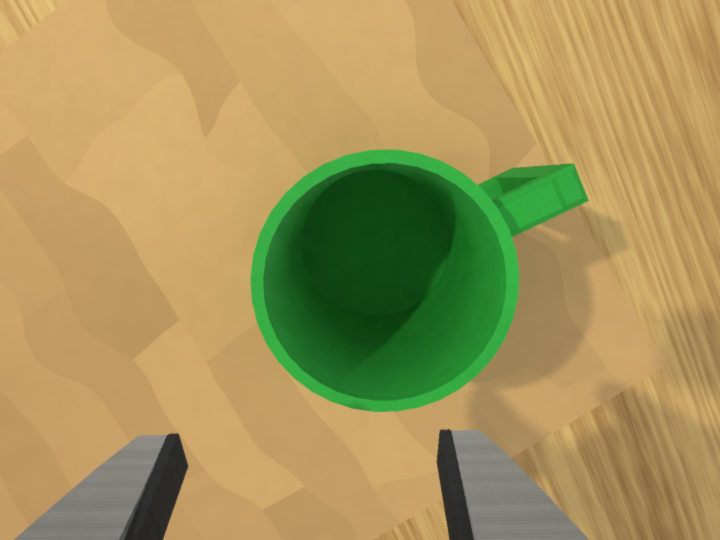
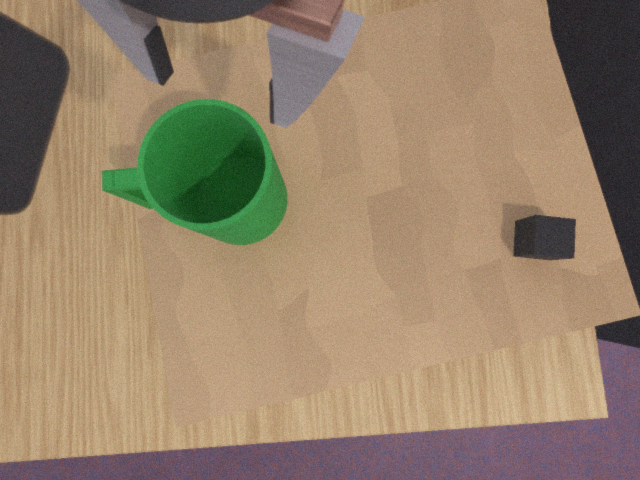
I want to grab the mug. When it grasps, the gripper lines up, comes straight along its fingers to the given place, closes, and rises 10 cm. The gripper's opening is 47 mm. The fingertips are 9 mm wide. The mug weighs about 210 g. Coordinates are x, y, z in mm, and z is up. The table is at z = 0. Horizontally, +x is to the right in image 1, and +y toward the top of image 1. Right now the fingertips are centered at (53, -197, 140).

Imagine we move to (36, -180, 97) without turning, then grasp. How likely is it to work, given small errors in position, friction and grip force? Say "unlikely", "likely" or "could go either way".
unlikely

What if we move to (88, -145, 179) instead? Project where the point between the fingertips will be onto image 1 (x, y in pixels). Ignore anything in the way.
(653, 138)

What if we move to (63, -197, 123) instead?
(363, 404)
